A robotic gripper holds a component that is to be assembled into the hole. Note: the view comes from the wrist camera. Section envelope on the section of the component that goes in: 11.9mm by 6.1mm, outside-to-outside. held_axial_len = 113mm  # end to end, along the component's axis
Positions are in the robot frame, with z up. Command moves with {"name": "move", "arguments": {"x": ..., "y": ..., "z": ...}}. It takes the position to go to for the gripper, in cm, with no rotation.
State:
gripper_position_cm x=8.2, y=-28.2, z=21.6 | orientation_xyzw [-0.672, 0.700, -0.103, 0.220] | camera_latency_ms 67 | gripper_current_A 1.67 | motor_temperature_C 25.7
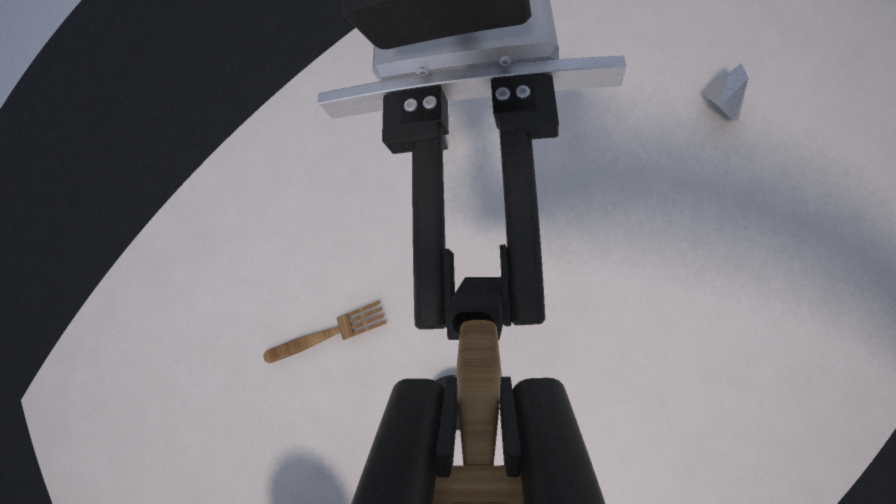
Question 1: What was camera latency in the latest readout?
67 ms
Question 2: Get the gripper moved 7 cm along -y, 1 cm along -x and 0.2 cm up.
{"name": "move", "arguments": {"x": 7.2, "y": -35.2, "z": 21.8}}
